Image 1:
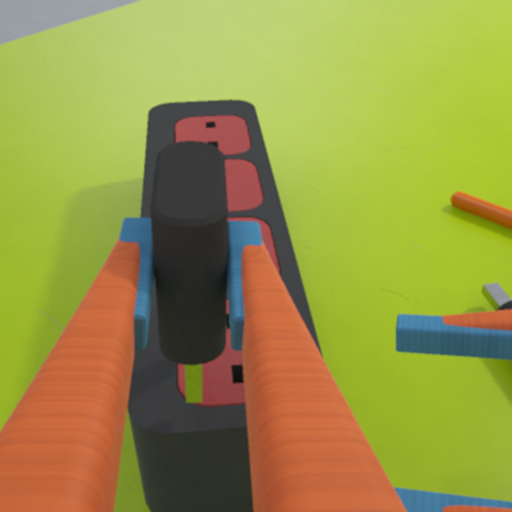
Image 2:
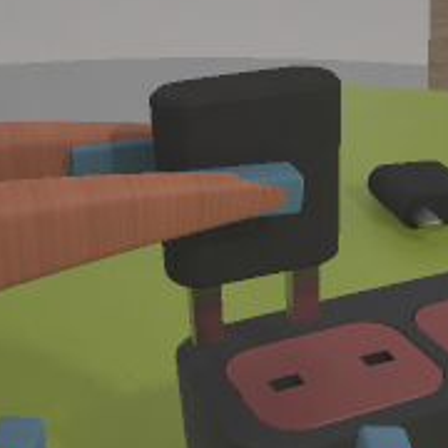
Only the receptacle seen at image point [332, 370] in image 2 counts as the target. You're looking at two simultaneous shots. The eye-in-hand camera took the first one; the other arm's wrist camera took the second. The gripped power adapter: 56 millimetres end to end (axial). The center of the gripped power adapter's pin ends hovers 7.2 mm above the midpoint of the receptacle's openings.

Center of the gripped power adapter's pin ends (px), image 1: (194, 363)
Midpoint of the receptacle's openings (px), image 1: (237, 345)
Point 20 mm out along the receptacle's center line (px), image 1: (235, 292)
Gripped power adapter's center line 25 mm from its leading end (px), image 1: (192, 289)
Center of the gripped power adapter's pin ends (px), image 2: (255, 330)
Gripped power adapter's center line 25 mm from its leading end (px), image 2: (251, 226)
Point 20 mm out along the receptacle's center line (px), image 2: (331, 287)
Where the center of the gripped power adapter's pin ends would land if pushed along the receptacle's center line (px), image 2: (257, 358)
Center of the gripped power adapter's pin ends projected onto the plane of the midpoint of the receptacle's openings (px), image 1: (196, 381)

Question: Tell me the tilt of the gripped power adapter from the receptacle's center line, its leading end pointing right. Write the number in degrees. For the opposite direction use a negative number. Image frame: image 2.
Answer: -1.3

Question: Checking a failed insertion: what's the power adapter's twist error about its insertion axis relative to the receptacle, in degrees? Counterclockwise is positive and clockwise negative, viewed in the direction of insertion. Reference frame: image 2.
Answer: -2.1°

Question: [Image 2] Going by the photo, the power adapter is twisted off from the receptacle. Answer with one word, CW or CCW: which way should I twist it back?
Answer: CCW

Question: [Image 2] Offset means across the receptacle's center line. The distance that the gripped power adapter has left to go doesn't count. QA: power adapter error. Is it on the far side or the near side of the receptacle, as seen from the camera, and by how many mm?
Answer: Far side, 6.2 mm

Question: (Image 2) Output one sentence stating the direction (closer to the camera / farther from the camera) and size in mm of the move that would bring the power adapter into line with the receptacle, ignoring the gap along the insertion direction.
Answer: Move it 6.2 mm closer to the camera.

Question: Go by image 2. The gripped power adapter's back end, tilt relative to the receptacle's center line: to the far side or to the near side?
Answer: Near side

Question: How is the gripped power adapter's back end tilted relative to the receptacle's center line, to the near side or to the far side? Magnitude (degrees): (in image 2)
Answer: 2.4 degrees to the near side

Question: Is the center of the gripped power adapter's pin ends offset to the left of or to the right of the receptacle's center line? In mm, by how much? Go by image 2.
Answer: 16.4 mm left

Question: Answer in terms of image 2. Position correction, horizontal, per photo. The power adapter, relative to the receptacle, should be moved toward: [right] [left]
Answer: Right

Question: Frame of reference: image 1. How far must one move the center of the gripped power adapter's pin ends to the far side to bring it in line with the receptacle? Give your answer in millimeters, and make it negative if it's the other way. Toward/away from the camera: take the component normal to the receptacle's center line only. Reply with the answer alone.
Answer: 12.7

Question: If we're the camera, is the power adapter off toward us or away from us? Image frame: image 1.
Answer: toward us

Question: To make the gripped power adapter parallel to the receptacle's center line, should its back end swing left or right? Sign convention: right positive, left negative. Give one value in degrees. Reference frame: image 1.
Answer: -2.7
